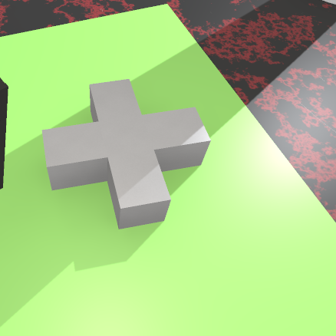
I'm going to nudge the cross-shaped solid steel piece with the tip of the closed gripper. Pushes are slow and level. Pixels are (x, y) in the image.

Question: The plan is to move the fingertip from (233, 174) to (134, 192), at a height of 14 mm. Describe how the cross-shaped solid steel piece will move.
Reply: It slides, and turns clockwise by about 25° (seen from above).
